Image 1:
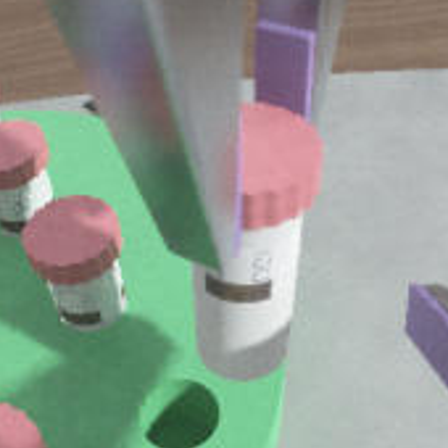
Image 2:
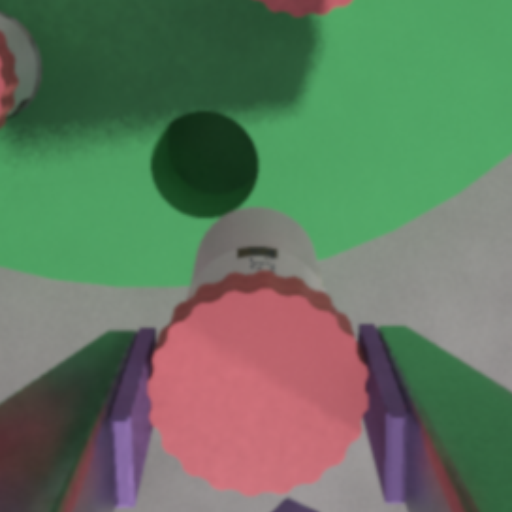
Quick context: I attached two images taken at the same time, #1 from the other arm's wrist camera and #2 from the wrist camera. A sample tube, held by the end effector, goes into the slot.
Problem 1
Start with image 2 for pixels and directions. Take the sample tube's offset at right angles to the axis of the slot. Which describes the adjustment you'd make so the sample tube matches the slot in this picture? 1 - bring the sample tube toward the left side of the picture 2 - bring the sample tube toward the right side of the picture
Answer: 1
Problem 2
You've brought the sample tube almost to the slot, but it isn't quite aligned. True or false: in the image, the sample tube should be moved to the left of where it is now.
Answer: True
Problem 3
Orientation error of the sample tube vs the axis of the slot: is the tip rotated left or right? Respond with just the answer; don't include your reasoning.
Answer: left
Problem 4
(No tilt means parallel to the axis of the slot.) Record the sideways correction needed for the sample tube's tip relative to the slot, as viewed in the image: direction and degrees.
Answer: Right, 3°
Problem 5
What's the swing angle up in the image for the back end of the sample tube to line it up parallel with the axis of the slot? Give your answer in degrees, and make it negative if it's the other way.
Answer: 0
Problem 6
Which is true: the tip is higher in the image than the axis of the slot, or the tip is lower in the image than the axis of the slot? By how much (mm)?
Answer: lower, 12.3 mm
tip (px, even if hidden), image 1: (242, 346)
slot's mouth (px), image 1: (178, 414)
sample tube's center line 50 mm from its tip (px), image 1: (245, 166)
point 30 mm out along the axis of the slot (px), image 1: (166, 349)
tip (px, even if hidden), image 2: (256, 264)
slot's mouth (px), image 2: (204, 165)
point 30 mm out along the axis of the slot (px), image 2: (185, 197)
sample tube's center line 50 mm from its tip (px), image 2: (257, 379)
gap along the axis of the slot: 25.1 mm
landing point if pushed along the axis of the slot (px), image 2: (262, 229)
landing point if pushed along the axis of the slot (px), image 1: (243, 400)
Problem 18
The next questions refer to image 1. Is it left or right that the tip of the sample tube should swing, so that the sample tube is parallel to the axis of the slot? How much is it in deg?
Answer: right, 2°
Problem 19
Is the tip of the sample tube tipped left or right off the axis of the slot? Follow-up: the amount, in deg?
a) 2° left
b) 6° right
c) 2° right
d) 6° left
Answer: a
